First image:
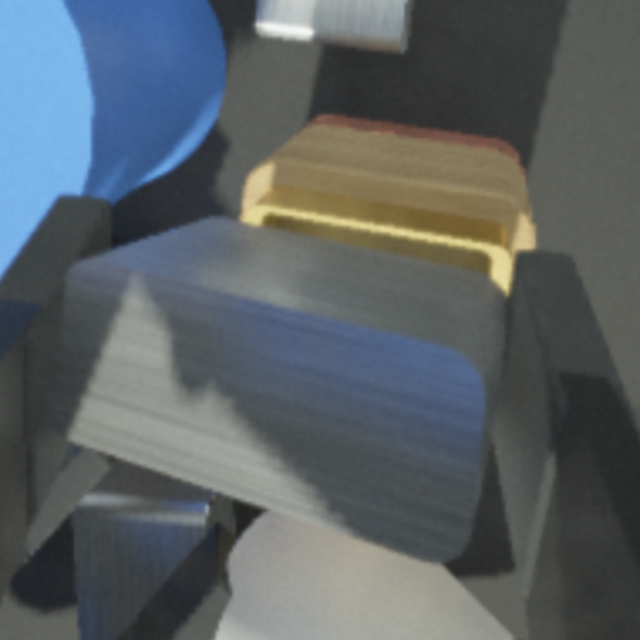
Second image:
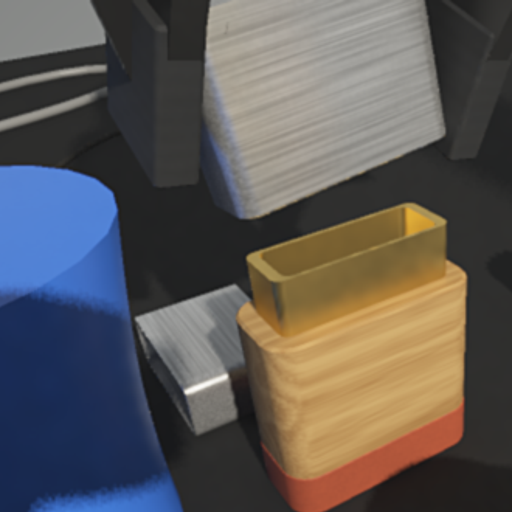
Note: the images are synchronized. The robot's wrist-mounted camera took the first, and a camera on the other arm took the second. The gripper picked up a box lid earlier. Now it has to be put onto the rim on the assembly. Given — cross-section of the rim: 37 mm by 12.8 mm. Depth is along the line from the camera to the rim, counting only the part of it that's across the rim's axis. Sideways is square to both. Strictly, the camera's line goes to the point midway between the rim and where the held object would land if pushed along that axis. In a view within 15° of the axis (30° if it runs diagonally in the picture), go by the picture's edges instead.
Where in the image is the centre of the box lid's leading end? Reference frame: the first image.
(335, 310)
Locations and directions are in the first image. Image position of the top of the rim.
(369, 271)
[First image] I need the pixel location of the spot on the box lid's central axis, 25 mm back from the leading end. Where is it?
(259, 382)
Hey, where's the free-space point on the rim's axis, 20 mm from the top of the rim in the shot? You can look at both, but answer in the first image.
(344, 334)
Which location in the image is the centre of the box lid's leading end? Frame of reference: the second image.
(332, 168)
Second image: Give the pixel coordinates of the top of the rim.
(349, 239)
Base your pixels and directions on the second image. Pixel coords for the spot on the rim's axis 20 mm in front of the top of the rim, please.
(339, 129)
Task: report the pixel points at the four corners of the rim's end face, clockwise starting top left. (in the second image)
(243, 256), (411, 201), (450, 222), (274, 284)
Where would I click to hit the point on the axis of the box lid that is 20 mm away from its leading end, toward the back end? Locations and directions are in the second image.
(300, 42)
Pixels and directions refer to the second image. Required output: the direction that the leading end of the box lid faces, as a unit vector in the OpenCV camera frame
[0.22, 0.81, 0.55]
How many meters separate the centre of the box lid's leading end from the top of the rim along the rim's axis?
0.0139 m
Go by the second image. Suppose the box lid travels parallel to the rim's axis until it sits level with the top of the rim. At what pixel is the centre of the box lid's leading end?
(339, 242)
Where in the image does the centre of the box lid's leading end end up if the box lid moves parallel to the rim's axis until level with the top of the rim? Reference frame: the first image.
(354, 269)
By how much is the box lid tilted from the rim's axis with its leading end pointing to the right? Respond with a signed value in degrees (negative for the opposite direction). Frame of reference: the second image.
9
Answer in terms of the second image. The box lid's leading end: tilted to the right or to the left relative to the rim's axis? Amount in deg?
Right, 9°
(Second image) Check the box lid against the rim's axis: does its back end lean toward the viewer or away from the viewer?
Away
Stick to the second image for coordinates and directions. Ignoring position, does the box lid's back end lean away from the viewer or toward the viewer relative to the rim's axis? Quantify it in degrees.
Away, 3°
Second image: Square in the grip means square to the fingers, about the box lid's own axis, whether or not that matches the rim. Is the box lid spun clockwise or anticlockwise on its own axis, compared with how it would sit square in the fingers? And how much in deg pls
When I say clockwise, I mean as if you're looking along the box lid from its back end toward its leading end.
Clockwise, 2°
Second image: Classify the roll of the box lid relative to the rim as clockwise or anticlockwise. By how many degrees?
0°
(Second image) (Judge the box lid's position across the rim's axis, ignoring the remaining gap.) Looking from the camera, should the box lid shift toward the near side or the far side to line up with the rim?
Far side
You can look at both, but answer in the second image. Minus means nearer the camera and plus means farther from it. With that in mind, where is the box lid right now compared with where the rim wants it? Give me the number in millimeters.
-1.2 mm
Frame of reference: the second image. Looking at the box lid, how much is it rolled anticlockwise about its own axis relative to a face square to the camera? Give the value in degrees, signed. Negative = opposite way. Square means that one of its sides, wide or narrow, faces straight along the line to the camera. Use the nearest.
25
